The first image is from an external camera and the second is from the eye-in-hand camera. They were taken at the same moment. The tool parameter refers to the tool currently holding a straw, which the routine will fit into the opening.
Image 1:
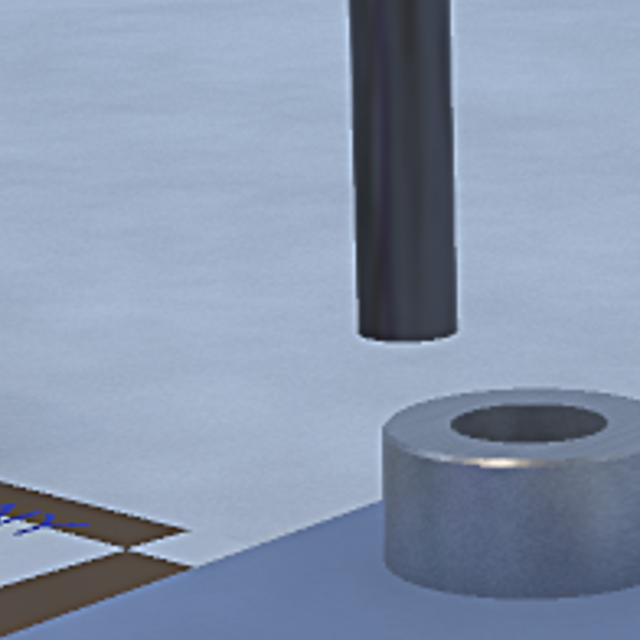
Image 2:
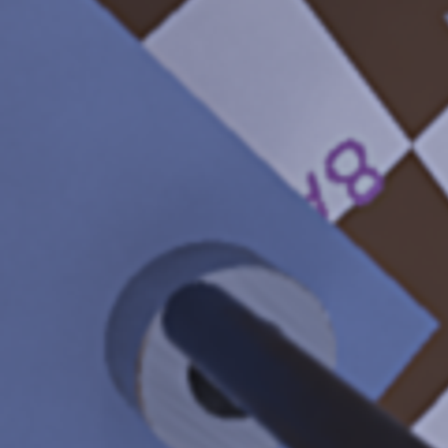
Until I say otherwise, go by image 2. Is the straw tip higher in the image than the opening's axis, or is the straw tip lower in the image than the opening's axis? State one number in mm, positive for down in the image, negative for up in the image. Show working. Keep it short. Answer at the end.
Tip at (199, 317), opening at (242, 368)
Gap along the axis ≈ 9.6 mm
Pushed straight in, it lands at (164, 288)
Its miss has a component of 95.7 px up in the image
Scale that way ≈ 8.84 px/mm
Offset = 95.7 / 8.84 = 10.8 mm
So: -10.8

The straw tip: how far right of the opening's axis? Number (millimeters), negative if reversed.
-6.9
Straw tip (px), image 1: (407, 330)
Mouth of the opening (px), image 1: (529, 423)
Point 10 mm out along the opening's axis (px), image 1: (527, 296)
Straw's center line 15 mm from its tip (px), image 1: (402, 133)
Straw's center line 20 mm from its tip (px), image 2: (284, 388)
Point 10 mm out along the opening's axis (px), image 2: (279, 401)
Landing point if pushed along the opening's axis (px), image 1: (410, 455)

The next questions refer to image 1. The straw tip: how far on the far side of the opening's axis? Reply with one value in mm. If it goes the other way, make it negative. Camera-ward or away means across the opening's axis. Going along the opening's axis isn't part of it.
-9.1

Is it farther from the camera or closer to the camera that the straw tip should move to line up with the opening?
Farther
